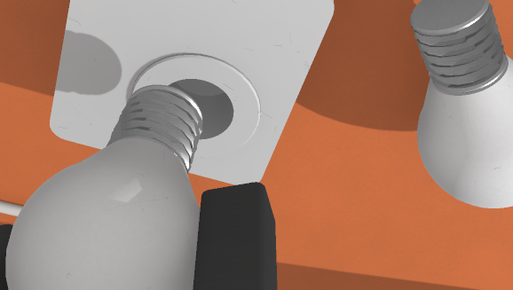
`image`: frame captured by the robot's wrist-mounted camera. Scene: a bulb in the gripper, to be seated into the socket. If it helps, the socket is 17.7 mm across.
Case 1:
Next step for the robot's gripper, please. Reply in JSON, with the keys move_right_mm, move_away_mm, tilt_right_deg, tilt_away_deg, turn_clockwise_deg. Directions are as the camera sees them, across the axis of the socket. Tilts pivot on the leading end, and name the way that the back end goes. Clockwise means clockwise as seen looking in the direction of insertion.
{"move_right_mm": 6.1, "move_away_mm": 6.3, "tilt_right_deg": 4, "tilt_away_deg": -3, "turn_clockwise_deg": 0}
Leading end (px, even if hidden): (165, 113)
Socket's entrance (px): (195, 110)
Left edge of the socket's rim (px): (157, 101)
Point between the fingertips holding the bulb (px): (116, 228)
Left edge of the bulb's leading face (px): (129, 103)
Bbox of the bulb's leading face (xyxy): [129, 85, 201, 141]
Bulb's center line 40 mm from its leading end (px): (106, 269)
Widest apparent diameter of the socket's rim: 78 px
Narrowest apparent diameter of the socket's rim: 60 px
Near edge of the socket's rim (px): (202, 80)
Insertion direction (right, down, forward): [0.06, -0.59, 0.81]
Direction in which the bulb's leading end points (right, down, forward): [0.13, -0.61, 0.78]
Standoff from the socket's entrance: 11.1 mm
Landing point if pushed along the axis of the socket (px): (173, 82)
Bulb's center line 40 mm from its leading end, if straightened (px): (123, 266)
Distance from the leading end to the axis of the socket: 8.7 mm
